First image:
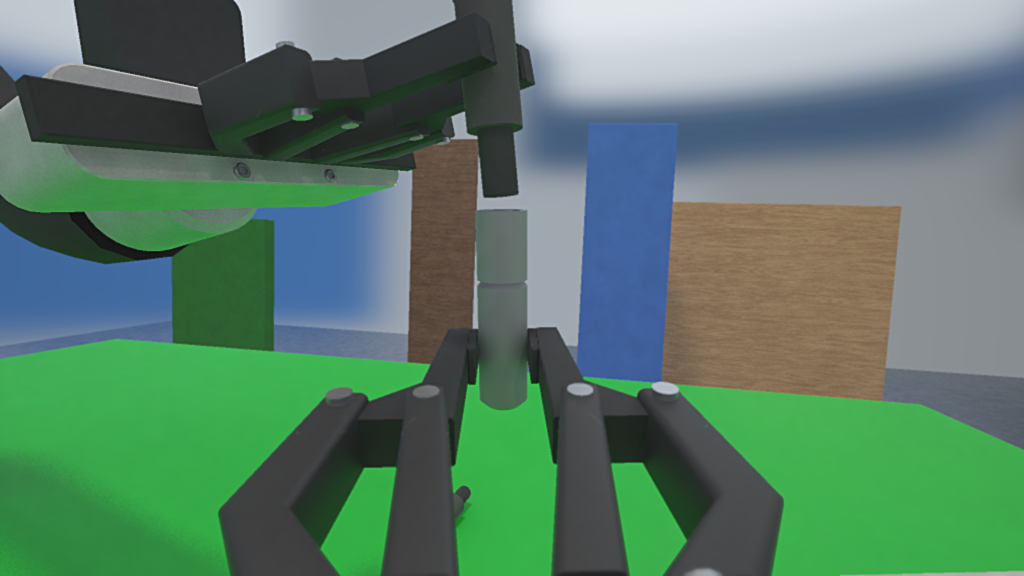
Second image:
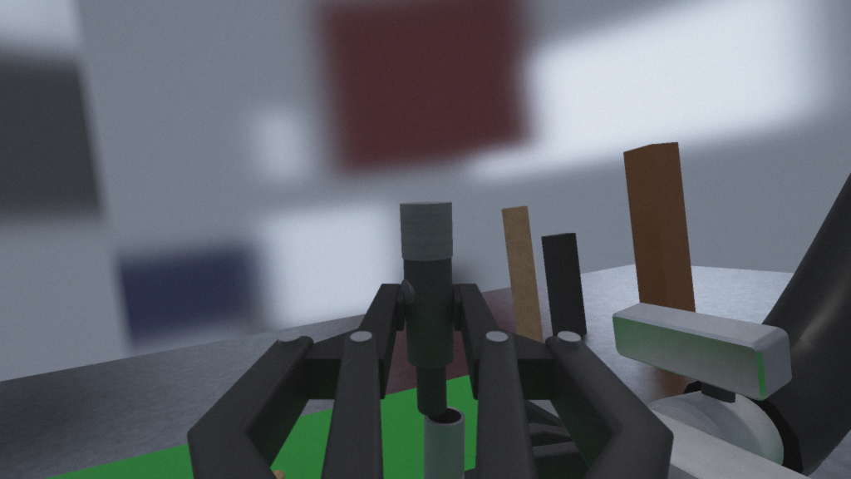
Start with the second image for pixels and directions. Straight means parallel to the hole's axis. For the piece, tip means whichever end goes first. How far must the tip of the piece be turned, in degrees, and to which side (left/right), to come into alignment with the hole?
2.0 degrees, left
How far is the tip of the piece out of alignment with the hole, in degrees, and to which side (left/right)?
2.0 degrees, right
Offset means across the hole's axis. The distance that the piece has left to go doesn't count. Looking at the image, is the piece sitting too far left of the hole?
Yes
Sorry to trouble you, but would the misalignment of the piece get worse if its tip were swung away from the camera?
Yes
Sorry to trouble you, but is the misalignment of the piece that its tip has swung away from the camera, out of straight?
Yes
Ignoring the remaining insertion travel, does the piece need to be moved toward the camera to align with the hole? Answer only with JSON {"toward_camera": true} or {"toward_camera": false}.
{"toward_camera": false}
